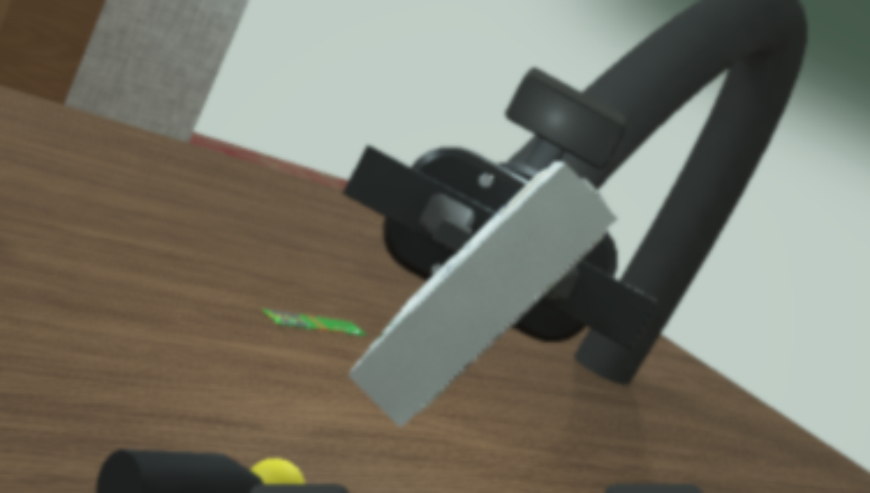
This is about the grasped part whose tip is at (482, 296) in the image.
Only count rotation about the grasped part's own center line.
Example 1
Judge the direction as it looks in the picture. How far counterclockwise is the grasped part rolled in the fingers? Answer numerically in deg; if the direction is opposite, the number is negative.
-17.3

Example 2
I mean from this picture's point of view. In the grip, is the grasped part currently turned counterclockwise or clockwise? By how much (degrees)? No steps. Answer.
clockwise, 17.3 degrees

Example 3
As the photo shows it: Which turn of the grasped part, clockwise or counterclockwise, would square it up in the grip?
counterclockwise

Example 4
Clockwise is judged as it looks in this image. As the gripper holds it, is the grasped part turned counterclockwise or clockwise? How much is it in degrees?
clockwise, 17.3 degrees

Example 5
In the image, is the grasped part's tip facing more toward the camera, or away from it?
toward
